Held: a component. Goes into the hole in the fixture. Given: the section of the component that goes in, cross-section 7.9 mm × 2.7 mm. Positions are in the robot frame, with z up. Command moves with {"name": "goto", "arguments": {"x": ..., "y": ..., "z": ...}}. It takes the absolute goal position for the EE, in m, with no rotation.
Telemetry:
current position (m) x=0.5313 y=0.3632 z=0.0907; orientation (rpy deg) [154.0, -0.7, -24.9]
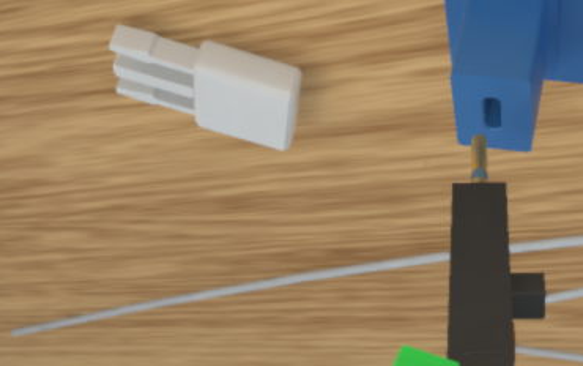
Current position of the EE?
x=0.5313 y=0.3632 z=0.0907
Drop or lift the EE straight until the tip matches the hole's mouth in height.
{"name": "goto", "arguments": {"x": 0.5313, "y": 0.3632, "z": 0.0847}}
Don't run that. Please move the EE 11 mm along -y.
{"name": "goto", "arguments": {"x": 0.5313, "y": 0.3522, "z": 0.0907}}
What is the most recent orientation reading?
[154.0, -0.7, -24.9]
